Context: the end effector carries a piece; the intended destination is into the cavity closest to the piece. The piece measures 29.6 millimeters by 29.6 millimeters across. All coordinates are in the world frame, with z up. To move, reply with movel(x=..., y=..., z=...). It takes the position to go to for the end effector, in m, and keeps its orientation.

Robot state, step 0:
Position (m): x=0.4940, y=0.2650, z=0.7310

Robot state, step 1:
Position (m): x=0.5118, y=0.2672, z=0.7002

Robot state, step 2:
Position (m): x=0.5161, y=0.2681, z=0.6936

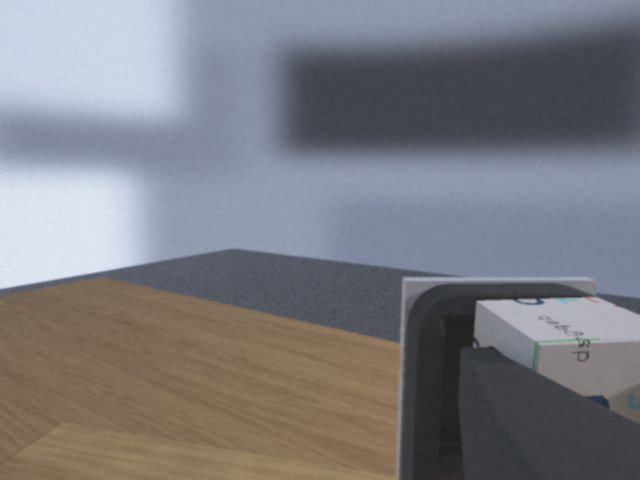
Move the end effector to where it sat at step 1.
movel(x=0.5118, y=0.2672, z=0.7002)
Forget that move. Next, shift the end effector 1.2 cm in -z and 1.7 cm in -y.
movel(x=0.5161, y=0.2511, z=0.6816)
